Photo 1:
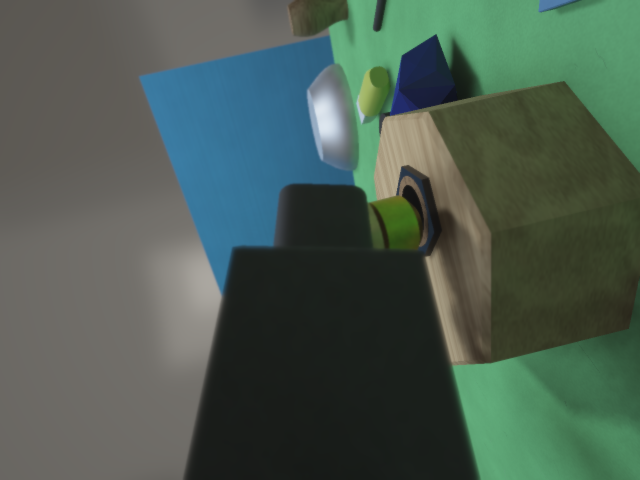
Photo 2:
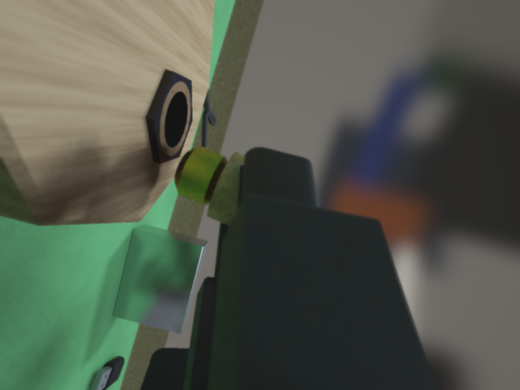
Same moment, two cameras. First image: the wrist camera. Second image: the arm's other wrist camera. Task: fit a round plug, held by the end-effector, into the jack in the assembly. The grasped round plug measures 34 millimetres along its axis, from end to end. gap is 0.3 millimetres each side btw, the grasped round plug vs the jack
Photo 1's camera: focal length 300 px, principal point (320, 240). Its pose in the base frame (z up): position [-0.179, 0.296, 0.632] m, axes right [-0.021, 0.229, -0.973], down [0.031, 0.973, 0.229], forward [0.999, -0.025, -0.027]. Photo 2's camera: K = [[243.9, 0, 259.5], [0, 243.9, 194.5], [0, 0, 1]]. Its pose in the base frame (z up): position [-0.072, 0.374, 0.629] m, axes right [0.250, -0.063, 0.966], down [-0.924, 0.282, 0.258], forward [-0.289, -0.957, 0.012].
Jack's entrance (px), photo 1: (412, 211)
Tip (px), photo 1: (411, 223)
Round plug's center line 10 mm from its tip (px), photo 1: (379, 232)
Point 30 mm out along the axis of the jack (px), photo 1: (325, 232)
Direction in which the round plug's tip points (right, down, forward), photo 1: [0.95, -0.26, 0.17]
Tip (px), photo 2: (183, 167)
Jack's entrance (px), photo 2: (176, 120)
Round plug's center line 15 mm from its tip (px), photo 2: (225, 185)
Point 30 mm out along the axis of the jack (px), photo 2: (264, 144)
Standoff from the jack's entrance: 6 mm
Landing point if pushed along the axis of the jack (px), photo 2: (166, 163)
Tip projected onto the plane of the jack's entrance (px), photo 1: (431, 218)
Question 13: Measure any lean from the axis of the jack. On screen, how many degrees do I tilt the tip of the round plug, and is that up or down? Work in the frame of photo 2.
8°, down
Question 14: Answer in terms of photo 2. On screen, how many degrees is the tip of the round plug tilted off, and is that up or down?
8°, up
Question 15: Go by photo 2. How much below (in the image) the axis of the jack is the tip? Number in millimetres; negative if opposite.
14
